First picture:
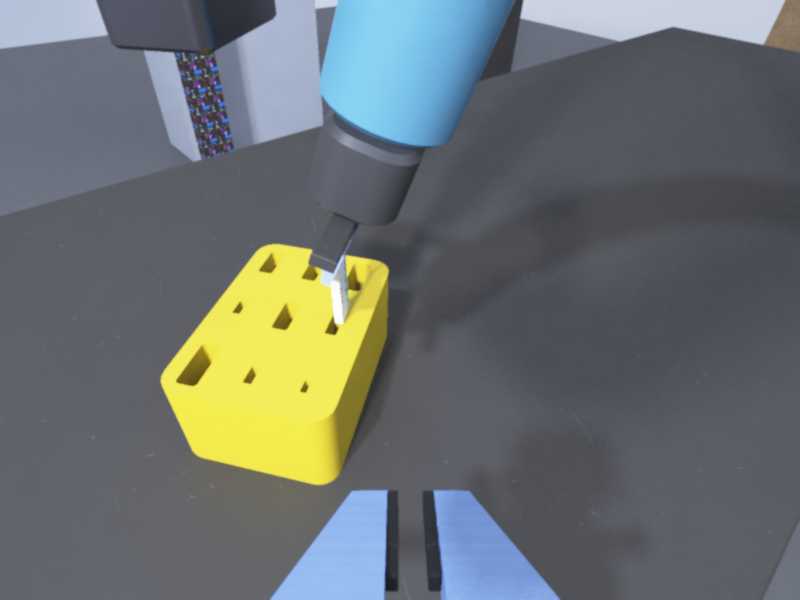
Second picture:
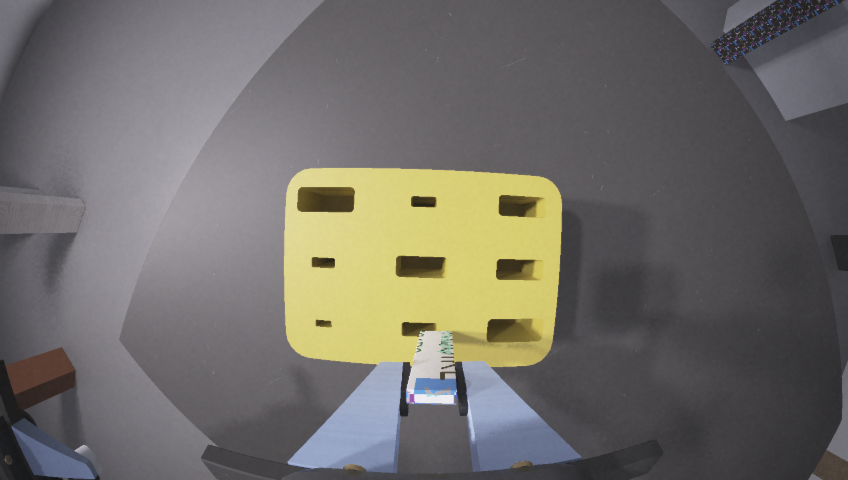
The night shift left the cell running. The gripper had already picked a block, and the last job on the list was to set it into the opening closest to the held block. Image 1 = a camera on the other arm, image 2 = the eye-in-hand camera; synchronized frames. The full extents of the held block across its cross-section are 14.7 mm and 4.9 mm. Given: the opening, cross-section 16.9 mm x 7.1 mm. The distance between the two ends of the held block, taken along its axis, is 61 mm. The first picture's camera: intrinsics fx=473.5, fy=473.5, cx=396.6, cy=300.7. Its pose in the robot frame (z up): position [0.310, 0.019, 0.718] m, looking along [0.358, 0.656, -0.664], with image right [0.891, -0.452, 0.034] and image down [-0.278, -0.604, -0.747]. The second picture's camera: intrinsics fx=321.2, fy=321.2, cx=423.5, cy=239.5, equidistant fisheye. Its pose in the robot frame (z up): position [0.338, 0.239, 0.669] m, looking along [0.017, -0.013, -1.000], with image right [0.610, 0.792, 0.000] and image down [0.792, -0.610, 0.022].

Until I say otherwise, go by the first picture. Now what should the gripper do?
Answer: Tilt the block's tail end 3 deg farther from the camera, pivoting on its tip. Turn it 2 deg clockwise, as seen from its tail end. Shift the block 5.0 mm left and 6.6 mm closer to the camera. Then push it straight in.
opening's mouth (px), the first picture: (334, 324)
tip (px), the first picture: (342, 315)
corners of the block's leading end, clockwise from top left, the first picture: (342, 306), (348, 307), (342, 324), (335, 323)
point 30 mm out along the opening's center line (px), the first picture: (331, 285)
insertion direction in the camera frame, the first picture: [-0.03, 0.75, 0.66]
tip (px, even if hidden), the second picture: (436, 335)
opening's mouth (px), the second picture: (419, 329)
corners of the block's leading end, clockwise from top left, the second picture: (421, 331), (451, 331), (450, 339), (421, 339)
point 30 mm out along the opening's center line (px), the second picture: (418, 352)
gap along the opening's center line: 0.6 mm
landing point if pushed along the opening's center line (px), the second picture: (436, 335)
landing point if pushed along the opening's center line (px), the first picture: (342, 316)
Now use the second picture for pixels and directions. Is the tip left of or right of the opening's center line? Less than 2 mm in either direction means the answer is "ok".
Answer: right
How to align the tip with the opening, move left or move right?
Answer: left
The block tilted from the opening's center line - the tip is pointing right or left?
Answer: right
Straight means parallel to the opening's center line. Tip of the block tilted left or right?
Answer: Right
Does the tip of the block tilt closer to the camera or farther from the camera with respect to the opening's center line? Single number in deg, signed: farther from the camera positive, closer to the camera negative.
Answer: 0
